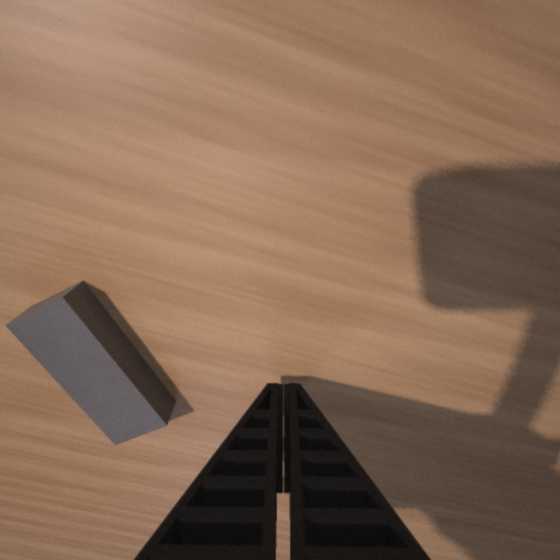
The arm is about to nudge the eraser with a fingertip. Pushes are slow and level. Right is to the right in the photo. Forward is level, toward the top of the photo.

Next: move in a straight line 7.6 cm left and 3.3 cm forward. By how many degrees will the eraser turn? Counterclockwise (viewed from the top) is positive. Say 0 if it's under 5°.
22

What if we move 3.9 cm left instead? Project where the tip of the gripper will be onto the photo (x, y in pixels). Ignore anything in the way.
(180, 399)

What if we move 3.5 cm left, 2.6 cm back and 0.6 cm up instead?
(193, 461)

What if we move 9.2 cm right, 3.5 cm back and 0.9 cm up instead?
(517, 487)
